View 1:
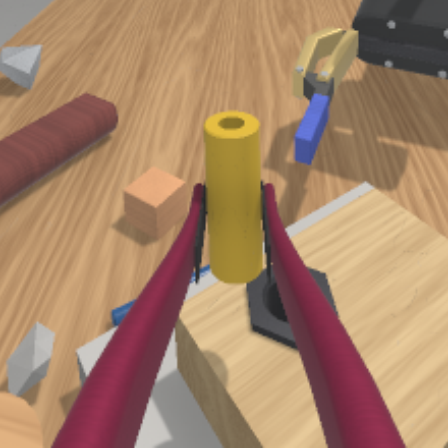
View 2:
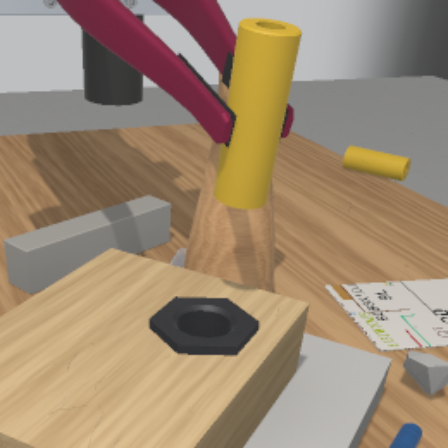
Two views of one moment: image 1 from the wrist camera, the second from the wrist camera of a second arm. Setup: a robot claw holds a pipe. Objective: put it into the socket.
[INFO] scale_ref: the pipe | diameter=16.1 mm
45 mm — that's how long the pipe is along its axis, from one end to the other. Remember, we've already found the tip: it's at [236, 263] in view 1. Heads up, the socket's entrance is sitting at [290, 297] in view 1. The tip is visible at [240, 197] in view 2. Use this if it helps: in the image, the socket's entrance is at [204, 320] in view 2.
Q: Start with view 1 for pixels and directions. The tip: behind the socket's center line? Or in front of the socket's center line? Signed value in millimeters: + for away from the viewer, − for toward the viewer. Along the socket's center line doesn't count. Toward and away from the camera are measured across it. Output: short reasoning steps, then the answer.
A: View 1: tip at [236, 263], socket at [290, 297]
View 2: tip at [240, 197], socket at [204, 320]
Let g be the gap along the axis, d the offset away from view 1's camera, and s the offset to the right in view 1
s ≈ -17.3 mm
In view 1 it looks 7.2 mm out along the axis: 0.67 g + 0.74 d + 0.05 s = 7.2
In view 2 it looks 37.3 mm out along the axis: 0.87 g - 0.43 d - 0.23 s = 37.3
Solving: g = 30.2 mm, d = -16.4 mm
So: -16.4

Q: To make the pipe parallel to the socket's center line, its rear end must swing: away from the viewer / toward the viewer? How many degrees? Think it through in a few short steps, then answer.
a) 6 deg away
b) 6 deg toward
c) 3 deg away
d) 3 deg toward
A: If it were straight, the pipe would be seen about 44° from end-on
It's seen about 50° from end-on
Its rear end leans 50 - 44 = 6° away from the viewer, so its tip points toward the viewer
So: b
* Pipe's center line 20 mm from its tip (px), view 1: [234, 203]
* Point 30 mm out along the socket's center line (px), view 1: [291, 224]
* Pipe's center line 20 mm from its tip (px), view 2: [252, 128]
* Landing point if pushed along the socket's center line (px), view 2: [230, 288]
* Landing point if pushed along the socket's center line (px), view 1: [238, 340]

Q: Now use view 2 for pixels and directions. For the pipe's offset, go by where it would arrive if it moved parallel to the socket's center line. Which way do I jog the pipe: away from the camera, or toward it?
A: toward
